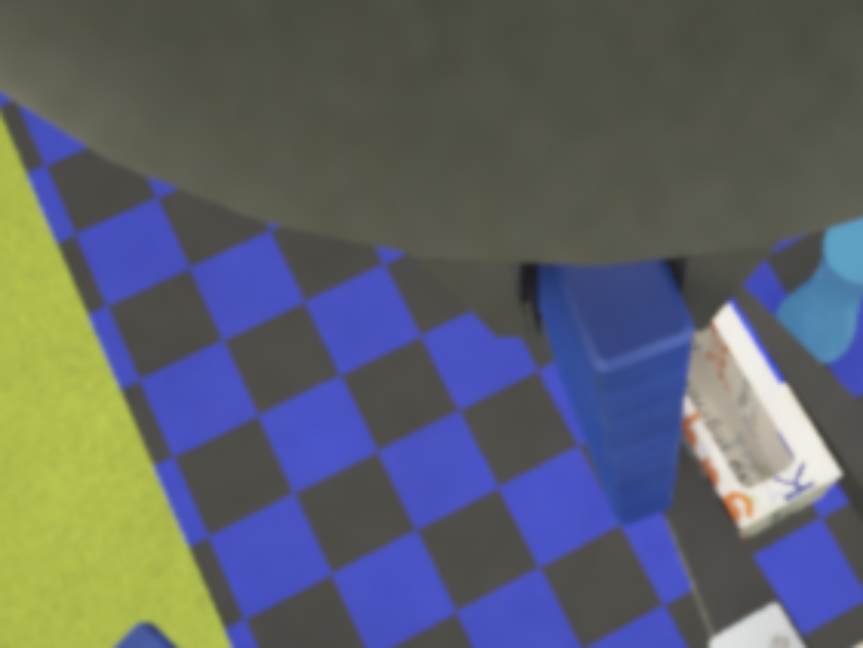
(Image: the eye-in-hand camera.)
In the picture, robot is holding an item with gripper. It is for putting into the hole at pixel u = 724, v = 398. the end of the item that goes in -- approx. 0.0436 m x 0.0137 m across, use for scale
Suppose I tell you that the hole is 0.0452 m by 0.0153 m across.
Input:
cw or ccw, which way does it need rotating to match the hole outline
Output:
ccw
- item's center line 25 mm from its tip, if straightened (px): [609, 403]
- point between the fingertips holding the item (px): [600, 298]
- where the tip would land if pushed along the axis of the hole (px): [613, 435]
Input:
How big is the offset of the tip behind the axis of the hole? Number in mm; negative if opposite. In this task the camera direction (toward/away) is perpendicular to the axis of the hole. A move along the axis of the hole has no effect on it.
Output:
-11.7
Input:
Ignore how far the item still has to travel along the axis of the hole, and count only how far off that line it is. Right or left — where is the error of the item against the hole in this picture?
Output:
Left
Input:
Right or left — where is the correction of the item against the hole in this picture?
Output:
Right
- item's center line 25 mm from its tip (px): [609, 403]
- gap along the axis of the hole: 1.0 mm
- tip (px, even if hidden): [613, 434]
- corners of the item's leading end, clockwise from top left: [560, 366], [604, 350], [668, 505], [622, 523]
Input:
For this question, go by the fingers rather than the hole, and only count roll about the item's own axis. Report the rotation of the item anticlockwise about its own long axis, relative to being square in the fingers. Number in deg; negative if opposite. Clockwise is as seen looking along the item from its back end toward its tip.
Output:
19
